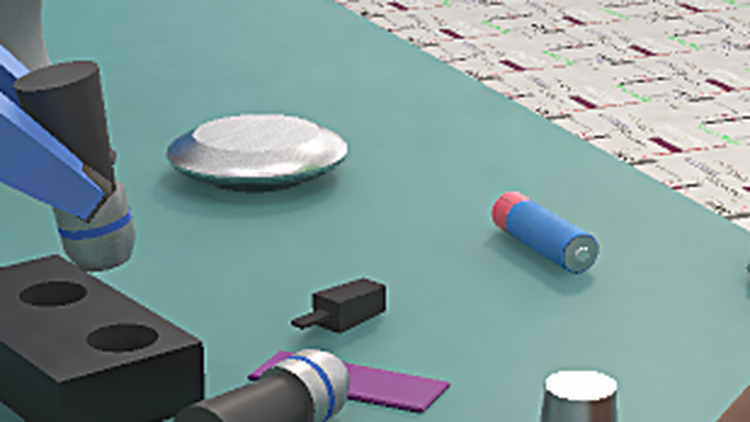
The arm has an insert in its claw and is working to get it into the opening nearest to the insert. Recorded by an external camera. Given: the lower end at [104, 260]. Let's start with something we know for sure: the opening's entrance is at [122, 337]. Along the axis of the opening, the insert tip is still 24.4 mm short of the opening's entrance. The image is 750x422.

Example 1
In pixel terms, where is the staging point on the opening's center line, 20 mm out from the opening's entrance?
[117, 272]
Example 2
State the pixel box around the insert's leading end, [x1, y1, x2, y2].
[78, 249, 131, 272]
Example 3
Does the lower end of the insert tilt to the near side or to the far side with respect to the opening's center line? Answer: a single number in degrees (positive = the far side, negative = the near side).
1
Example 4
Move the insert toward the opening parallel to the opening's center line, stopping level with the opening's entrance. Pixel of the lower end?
[110, 341]
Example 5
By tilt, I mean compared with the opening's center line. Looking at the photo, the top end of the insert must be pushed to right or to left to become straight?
right
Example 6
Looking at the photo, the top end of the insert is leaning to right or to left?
left
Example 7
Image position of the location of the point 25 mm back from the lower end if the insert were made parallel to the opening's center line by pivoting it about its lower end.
[98, 174]
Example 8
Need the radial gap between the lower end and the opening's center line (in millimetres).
3.8
